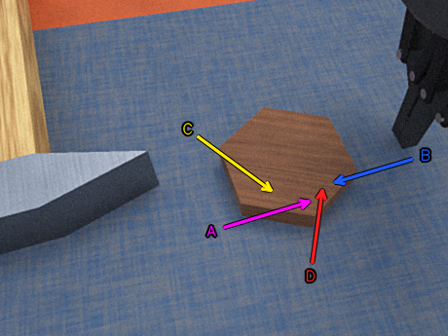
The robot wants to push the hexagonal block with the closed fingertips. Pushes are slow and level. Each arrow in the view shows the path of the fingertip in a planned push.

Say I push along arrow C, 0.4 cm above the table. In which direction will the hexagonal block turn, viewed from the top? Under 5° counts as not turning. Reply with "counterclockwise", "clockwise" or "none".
counterclockwise
